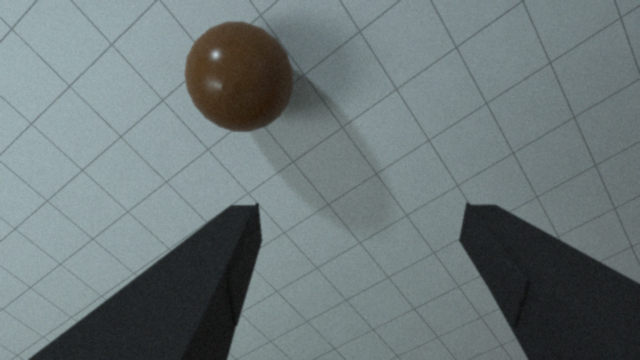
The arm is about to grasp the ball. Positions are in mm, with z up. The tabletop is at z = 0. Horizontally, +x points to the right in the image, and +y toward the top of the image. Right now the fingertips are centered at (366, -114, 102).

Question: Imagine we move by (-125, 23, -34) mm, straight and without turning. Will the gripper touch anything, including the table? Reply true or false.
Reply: false

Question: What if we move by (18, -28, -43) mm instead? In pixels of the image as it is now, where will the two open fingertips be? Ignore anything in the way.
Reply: (323, 224) and (456, 224)

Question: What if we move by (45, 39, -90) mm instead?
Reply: (381, 54) and (503, 53)
